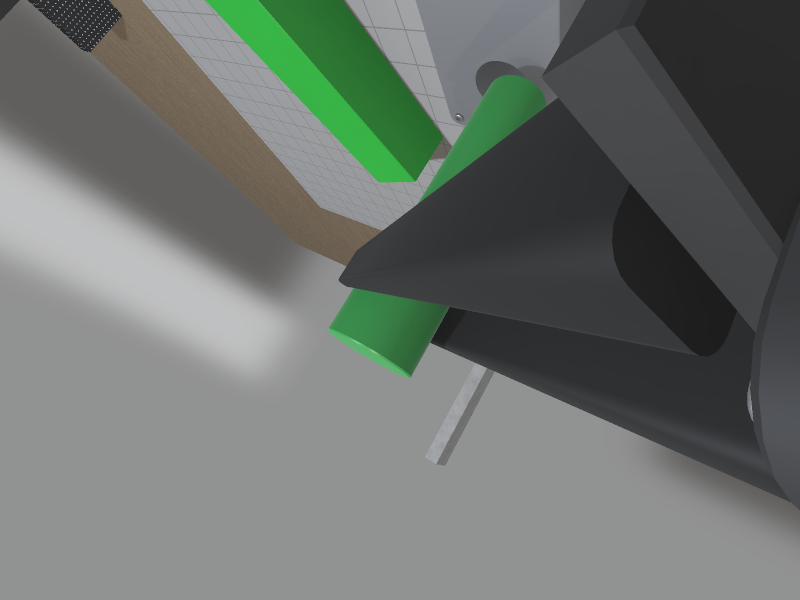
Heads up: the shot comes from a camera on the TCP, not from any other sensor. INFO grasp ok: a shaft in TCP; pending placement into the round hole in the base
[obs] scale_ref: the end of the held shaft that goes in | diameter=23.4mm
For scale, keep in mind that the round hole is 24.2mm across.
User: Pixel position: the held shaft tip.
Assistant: (516, 102)

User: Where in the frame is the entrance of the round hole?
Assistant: (502, 87)

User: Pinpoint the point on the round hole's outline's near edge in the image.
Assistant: (514, 66)

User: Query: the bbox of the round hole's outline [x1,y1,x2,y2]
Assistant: [475, 60, 530, 111]

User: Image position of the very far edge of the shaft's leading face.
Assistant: (504, 120)

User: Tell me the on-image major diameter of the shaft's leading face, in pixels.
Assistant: 62 px

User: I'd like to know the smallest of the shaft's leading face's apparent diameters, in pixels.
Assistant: 47 px

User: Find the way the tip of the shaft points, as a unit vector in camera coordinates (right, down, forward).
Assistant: [0.49, -0.84, 0.23]

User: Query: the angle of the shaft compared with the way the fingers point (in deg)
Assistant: 90 deg

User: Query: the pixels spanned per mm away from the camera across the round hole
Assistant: 1.8

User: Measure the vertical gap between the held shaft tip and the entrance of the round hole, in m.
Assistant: 0.0101 m

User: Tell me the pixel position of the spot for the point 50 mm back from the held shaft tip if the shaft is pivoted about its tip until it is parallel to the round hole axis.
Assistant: (452, 208)

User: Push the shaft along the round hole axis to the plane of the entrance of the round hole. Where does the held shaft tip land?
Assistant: (528, 82)

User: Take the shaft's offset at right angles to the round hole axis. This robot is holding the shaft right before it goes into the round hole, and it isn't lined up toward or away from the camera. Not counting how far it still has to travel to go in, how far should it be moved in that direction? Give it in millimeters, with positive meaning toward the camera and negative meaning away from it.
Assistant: -9.4 mm

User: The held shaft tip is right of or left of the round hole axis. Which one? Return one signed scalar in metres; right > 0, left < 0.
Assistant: 0.0075

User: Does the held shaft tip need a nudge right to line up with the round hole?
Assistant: No

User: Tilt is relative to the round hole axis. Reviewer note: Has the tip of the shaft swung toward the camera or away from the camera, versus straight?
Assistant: The tip has swung 3° away from the camera.
